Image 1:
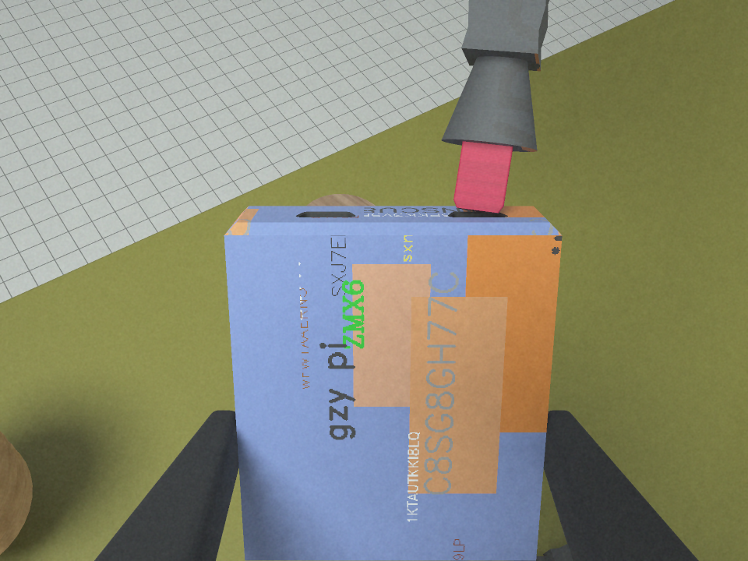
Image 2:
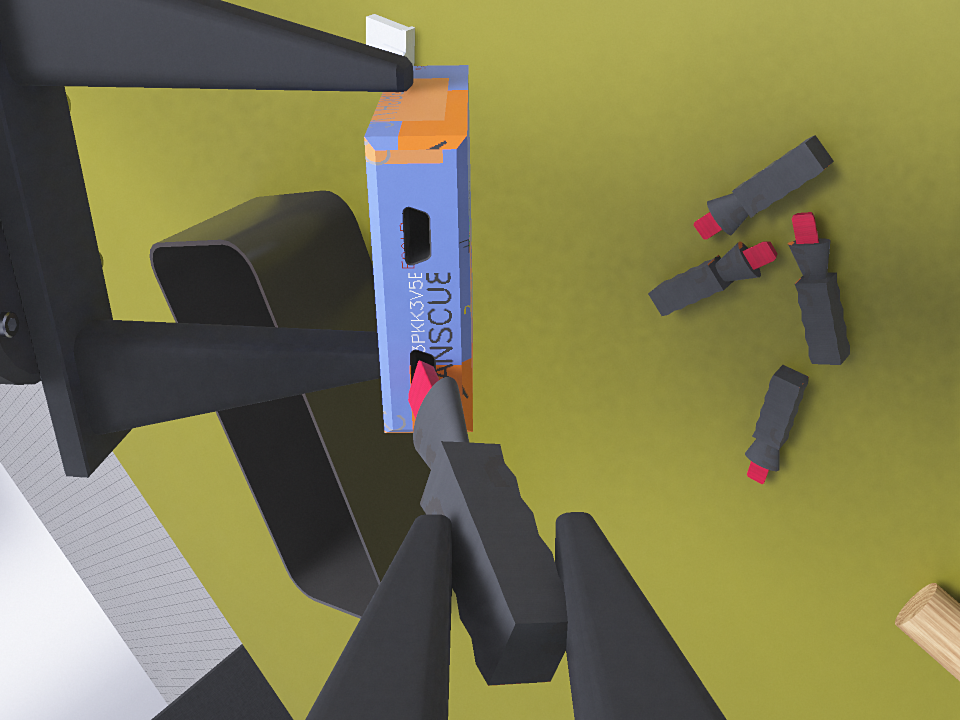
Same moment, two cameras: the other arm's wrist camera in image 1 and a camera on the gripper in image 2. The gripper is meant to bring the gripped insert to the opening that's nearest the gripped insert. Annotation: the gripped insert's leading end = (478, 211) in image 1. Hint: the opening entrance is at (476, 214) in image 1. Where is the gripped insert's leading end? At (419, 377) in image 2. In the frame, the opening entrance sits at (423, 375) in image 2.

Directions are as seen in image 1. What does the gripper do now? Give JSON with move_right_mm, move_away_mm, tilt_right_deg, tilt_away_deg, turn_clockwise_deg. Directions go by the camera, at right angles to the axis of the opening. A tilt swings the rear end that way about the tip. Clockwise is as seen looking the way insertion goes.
{"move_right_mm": -0.2, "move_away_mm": 0.5, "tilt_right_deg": -6, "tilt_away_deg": -17, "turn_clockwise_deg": -17}
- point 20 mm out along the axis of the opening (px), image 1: (482, 78)
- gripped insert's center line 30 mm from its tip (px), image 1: (509, 14)
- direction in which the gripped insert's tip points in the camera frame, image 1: [-0.15, 0.99, 0.02]
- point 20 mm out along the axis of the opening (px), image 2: (417, 443)
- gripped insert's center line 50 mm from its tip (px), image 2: (522, 626)
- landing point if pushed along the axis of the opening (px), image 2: (420, 375)
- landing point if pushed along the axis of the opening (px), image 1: (477, 215)
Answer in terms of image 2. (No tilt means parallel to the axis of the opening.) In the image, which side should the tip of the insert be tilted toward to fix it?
Right
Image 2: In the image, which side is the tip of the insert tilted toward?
Left
